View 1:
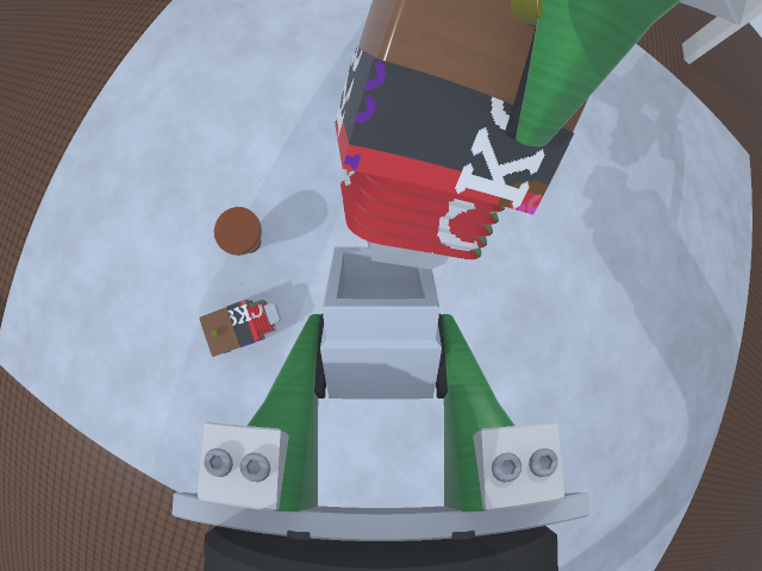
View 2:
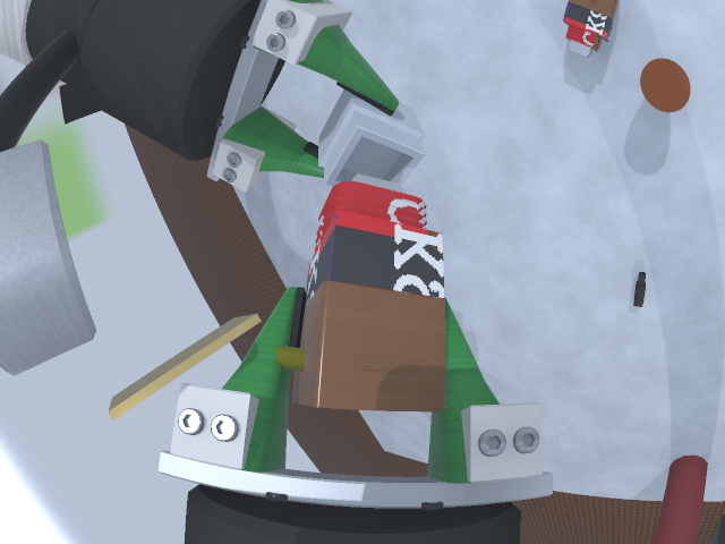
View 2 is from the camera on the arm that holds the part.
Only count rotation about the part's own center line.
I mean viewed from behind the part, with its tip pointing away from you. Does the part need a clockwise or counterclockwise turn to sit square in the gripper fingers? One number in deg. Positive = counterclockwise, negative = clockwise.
18
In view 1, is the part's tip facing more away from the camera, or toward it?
Away
